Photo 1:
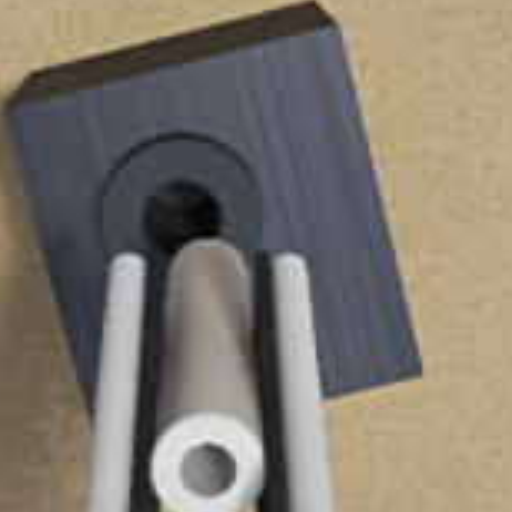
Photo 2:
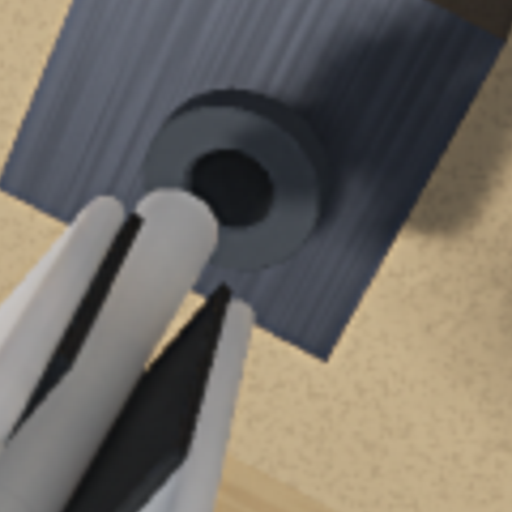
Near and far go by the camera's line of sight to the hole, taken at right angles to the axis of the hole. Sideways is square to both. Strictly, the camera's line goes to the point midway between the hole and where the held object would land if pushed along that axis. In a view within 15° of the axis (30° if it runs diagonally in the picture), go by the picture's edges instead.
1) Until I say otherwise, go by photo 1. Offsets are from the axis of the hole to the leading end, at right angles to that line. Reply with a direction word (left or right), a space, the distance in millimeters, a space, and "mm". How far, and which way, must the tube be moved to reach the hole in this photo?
left 3 mm

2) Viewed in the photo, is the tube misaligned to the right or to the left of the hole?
Right

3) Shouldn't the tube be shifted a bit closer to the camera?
Yes

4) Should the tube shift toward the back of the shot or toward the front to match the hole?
Toward the front
